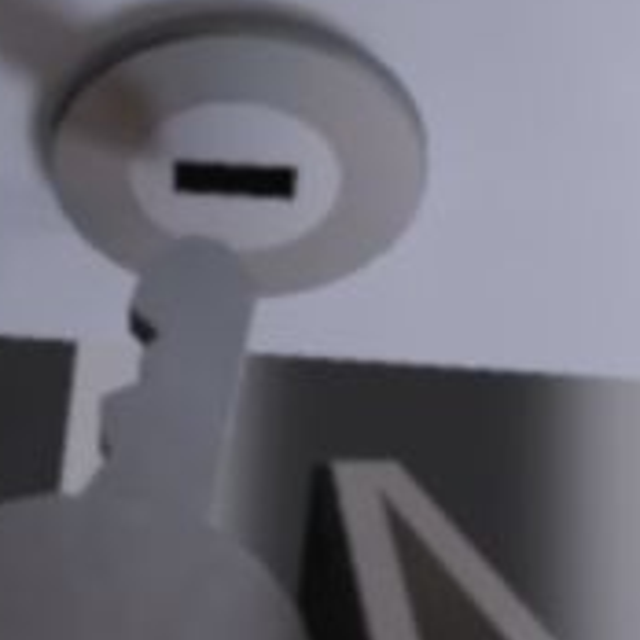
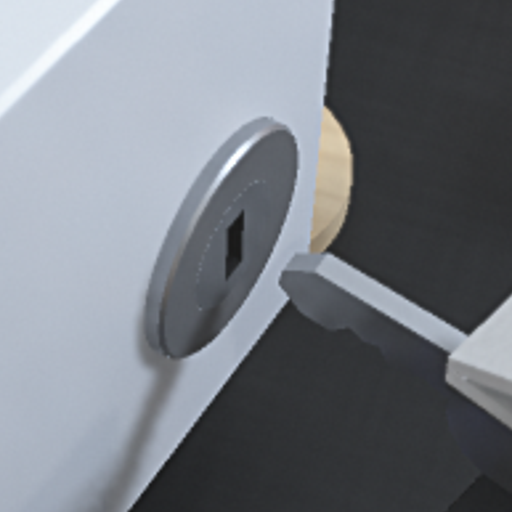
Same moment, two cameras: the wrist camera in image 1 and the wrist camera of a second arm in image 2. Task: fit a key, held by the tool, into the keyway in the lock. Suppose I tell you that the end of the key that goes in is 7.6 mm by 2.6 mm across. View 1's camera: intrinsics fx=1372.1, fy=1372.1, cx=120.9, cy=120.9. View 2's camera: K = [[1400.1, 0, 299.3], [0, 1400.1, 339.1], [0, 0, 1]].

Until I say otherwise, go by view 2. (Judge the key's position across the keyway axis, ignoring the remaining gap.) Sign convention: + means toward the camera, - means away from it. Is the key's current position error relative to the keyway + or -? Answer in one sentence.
The error is -.
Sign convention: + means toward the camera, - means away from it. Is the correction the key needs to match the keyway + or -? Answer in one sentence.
The correction is +.
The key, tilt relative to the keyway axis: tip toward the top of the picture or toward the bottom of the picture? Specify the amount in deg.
up, 4°
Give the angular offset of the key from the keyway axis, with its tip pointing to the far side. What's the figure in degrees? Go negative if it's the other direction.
-7
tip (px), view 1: [205, 251]
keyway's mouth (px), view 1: [234, 179]
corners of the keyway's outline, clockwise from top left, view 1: [173, 159], [298, 166], [294, 199], [172, 192]
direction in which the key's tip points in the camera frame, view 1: [0.23, -0.67, 0.71]
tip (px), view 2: [287, 268]
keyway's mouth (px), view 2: [234, 245]
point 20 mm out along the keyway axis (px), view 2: [418, 338]
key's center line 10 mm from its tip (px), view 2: [375, 321]
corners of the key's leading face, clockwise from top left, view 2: [296, 252], [291, 265], [278, 284], [282, 270]
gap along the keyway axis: 5.1 mm
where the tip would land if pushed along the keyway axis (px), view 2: [242, 245]
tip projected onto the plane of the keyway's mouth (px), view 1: [209, 194]
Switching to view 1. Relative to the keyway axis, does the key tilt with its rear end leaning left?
yes
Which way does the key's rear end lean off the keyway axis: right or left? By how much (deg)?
left, 8°
